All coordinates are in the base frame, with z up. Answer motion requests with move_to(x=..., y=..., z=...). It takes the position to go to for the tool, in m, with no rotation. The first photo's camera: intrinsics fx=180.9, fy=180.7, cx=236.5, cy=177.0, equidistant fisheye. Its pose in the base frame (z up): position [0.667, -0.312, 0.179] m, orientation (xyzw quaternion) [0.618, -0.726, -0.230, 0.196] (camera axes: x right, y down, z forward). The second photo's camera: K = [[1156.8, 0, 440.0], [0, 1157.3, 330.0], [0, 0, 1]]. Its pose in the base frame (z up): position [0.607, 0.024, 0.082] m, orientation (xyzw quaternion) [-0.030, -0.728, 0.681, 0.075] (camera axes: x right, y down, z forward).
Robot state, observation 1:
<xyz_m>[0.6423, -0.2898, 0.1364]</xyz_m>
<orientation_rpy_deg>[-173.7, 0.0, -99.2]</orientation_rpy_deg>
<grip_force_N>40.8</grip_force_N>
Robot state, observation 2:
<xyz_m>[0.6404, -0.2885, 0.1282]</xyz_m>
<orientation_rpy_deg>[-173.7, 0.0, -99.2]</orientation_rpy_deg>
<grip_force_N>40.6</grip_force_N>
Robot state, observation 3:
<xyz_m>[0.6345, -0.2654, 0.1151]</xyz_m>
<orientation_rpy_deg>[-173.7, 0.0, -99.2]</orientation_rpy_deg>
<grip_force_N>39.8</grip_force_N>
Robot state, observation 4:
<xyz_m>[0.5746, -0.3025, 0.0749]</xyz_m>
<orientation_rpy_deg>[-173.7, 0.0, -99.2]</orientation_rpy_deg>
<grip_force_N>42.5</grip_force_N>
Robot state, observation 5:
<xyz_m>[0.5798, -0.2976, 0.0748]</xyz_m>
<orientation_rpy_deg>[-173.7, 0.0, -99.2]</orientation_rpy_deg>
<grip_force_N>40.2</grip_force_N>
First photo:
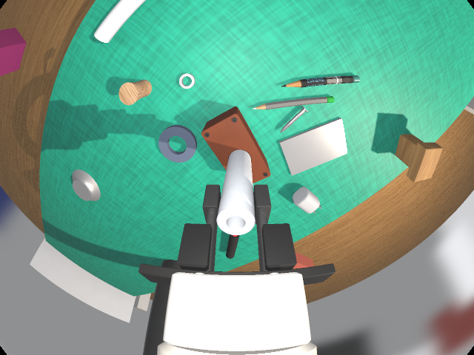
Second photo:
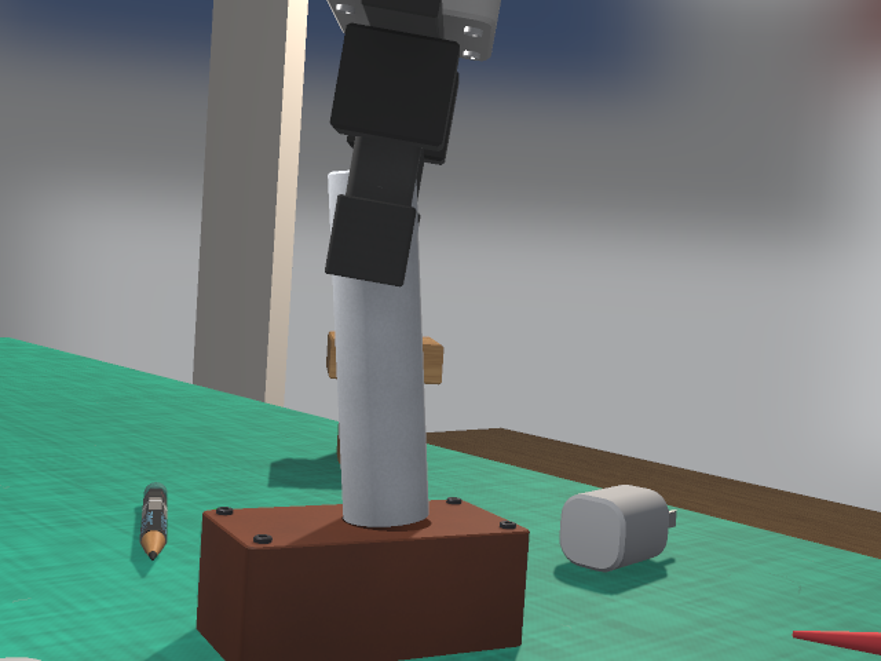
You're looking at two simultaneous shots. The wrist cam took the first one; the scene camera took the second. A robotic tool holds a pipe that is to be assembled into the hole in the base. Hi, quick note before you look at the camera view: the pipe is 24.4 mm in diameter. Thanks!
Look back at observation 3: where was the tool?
[0.6345, -0.2654, 0.1151]

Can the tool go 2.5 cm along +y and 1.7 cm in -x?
move_to(x=0.5628, y=-0.2726, z=0.0748)
